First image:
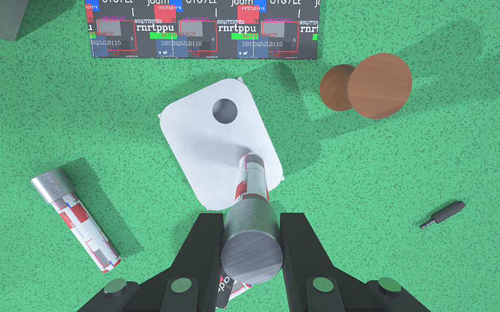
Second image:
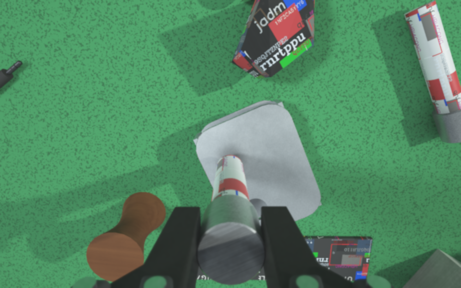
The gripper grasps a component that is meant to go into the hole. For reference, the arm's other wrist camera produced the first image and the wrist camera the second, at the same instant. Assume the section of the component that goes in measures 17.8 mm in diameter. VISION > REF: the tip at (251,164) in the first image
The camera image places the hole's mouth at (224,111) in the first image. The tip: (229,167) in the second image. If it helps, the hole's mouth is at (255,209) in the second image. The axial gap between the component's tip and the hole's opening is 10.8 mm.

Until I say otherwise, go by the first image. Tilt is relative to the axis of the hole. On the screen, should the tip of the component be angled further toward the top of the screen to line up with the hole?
No

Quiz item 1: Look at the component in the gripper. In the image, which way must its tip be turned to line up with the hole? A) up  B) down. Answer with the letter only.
B

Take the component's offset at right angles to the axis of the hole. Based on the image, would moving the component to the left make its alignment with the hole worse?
No

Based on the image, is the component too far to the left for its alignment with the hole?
No

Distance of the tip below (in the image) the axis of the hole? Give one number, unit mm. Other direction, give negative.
36.5

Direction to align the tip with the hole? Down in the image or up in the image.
Up
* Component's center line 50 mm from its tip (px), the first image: (251,195)
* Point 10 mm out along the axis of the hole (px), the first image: (223,112)
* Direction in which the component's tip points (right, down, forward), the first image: [0.01, -0.29, 0.96]
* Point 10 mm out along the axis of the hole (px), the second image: (257,216)
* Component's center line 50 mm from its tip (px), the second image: (230,195)
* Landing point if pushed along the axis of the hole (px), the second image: (229,162)
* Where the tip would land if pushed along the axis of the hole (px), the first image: (251,160)

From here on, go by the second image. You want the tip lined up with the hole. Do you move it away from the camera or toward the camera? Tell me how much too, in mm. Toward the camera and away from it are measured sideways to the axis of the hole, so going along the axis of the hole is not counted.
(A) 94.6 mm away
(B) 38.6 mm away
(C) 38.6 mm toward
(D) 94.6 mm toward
B

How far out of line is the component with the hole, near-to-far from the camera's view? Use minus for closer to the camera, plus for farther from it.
-38.6 mm
